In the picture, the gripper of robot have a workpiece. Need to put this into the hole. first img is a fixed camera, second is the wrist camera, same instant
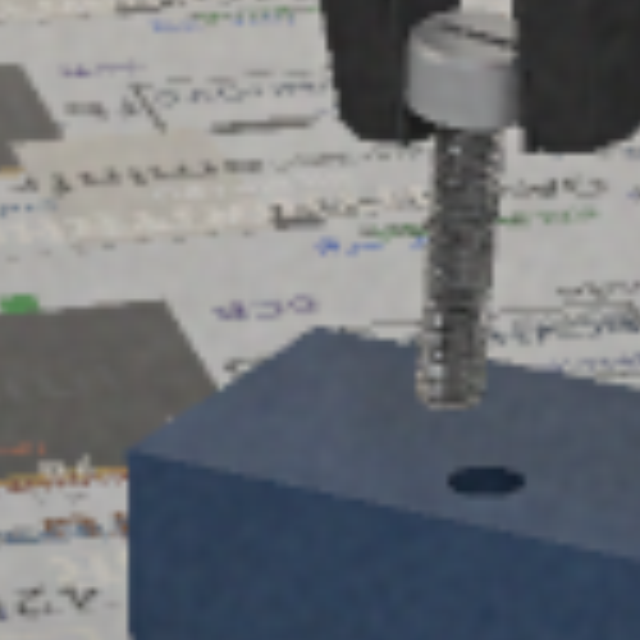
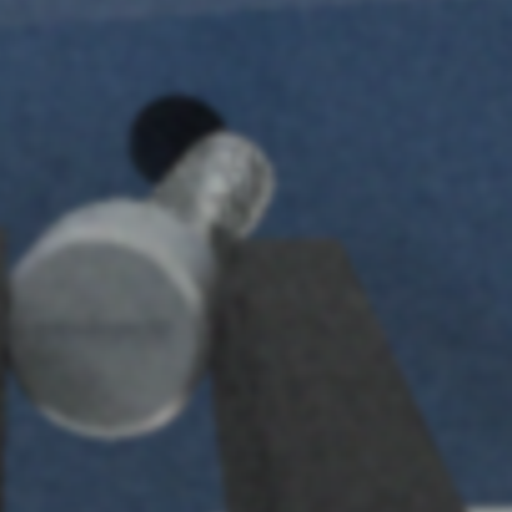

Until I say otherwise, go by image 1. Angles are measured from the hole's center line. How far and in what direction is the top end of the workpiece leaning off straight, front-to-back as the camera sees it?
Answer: 8° toward the camera

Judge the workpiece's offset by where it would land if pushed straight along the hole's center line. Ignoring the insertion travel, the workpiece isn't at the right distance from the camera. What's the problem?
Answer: It's too far from the camera.

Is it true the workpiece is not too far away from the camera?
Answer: No

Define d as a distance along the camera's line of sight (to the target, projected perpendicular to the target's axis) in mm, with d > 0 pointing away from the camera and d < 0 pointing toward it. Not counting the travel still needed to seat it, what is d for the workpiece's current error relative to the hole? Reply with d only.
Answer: 2

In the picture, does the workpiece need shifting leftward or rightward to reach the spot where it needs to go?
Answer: It needs shifting rightward.

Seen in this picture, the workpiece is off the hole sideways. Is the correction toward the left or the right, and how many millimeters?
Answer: Toward the right, 3 mm

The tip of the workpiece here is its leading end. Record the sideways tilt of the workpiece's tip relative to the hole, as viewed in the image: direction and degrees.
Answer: Left, 4°

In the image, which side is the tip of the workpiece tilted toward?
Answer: Left

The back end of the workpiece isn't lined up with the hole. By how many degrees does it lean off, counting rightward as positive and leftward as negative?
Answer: +4°
